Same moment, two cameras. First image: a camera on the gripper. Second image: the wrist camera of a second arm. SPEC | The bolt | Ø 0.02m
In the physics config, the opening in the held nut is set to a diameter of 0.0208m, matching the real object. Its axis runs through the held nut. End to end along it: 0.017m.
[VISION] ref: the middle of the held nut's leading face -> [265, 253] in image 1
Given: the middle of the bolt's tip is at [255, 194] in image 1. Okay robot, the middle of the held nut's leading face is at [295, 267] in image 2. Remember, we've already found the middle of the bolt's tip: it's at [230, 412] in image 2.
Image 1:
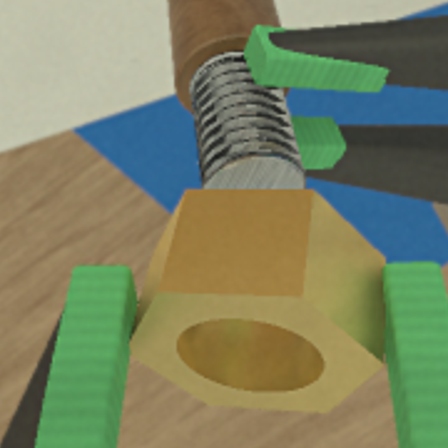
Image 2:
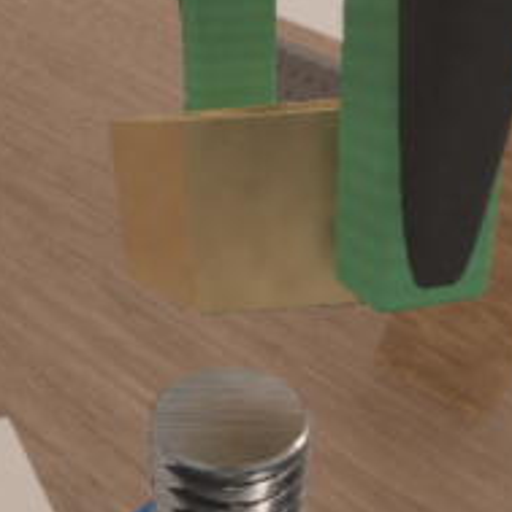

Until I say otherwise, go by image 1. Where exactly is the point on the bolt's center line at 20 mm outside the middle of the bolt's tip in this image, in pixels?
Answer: [273, 290]
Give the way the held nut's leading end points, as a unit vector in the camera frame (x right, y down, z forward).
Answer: [0.12, -0.66, 0.74]
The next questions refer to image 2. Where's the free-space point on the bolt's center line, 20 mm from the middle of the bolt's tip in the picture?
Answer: [232, 264]
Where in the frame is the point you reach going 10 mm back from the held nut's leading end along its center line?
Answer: [289, 175]
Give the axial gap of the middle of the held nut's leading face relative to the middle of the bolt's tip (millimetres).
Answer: 18
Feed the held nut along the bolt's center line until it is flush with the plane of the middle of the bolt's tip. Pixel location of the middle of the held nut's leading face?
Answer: [286, 395]
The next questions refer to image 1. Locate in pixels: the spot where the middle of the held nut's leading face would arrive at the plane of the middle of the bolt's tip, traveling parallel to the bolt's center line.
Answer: [250, 167]
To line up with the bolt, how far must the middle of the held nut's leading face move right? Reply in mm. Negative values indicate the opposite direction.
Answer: 0
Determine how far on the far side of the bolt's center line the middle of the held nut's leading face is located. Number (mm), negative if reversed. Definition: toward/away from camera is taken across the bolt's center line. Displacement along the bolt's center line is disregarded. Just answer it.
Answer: -8
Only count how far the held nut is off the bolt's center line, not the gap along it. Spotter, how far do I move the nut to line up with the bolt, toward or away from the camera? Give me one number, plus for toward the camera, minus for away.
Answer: -8 mm
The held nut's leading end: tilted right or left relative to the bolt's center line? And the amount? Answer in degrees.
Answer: 16.4° right
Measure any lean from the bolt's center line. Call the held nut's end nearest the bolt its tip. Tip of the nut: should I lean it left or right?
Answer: Left.
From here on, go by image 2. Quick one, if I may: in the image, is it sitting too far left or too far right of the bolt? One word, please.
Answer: right
